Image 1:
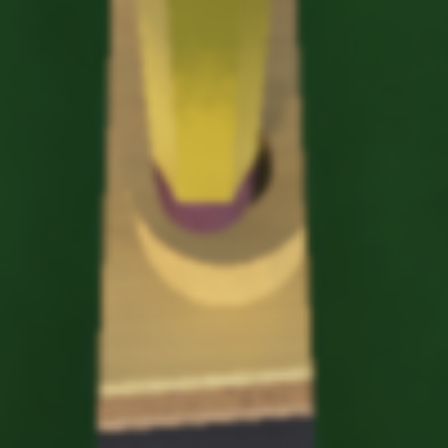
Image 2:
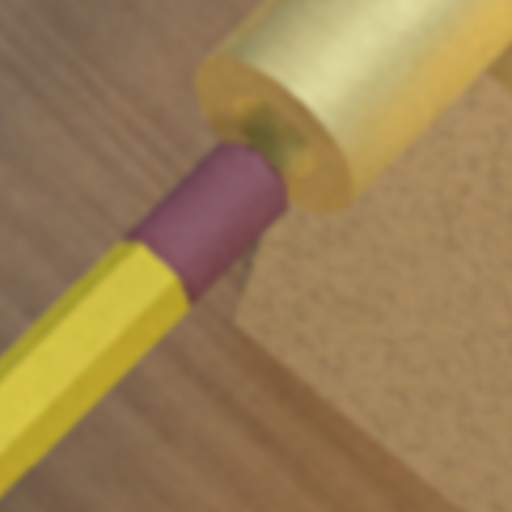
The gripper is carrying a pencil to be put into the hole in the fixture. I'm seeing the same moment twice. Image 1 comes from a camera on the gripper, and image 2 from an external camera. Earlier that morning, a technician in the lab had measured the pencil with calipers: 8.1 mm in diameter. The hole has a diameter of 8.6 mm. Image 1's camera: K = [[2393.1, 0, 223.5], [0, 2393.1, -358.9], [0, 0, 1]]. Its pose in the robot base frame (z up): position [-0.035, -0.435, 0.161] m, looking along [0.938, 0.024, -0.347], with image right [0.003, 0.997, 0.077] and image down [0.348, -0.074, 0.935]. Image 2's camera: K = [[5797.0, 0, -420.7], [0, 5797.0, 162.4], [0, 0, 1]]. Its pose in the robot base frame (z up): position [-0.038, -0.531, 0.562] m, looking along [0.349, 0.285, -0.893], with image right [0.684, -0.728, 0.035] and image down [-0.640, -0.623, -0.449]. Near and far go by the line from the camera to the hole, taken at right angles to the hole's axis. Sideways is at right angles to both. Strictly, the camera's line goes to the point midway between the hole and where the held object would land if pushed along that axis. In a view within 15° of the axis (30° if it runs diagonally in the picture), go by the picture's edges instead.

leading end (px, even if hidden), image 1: (204, 187)
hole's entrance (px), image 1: (223, 163)
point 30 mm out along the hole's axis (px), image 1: (222, 105)
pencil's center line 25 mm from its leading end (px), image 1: (204, 125)
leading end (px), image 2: (260, 170)
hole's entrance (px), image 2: (273, 135)
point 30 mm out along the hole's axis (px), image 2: (38, 369)
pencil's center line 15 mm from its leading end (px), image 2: (140, 288)
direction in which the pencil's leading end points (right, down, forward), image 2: [0.69, -0.65, 0.30]
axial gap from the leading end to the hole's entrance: 4 mm
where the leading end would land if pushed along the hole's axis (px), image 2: (294, 136)
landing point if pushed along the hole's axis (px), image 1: (205, 193)

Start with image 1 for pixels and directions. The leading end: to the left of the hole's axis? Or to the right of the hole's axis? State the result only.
left

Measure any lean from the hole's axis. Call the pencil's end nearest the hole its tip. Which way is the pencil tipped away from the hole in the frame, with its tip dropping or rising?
dropping

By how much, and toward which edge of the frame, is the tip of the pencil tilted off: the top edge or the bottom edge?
3° toward the bottom edge

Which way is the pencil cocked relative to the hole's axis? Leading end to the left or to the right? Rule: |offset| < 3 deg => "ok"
ok

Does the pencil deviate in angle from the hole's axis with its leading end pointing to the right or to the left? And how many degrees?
1 deg left

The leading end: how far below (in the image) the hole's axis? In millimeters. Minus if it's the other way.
3
